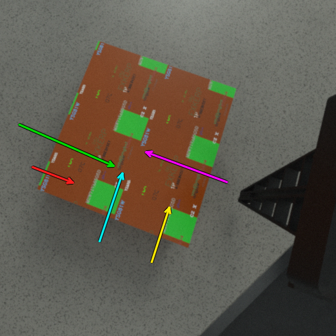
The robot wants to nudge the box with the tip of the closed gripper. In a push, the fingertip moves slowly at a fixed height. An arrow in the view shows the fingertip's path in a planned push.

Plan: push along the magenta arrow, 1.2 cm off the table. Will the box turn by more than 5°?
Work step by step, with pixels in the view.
The push goes from [226, 182] to [146, 152].
In the view, it goes mostly left.
The center of mass is at [136, 143].
The push's line passes through the center of mass.
Pushing left, through the center of mass, slides it with almost no turn.
Answer: No.
